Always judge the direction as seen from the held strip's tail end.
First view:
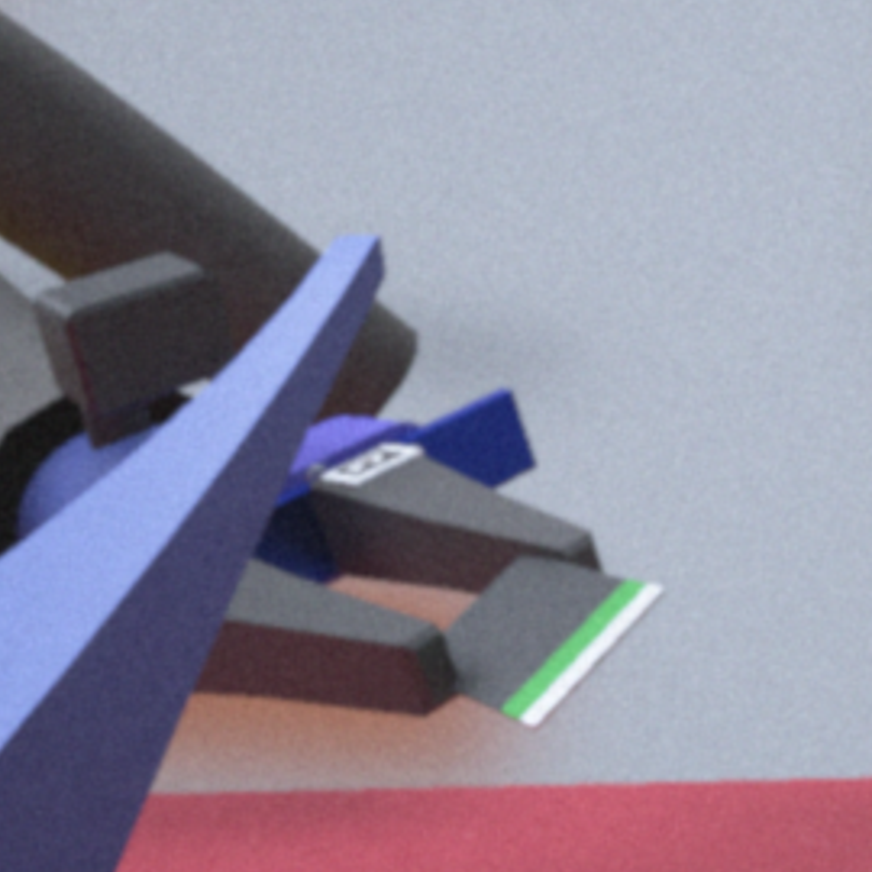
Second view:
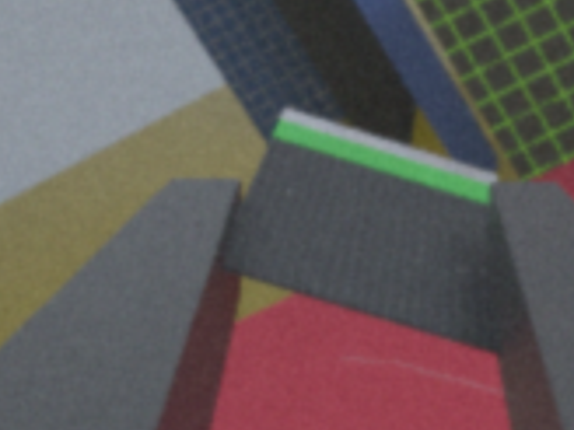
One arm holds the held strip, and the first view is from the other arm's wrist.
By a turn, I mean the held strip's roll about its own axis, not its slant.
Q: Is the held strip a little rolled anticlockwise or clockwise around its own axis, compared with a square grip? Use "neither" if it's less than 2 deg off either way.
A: Clockwise

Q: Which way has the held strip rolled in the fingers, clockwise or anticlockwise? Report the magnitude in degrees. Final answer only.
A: Clockwise, 16 deg
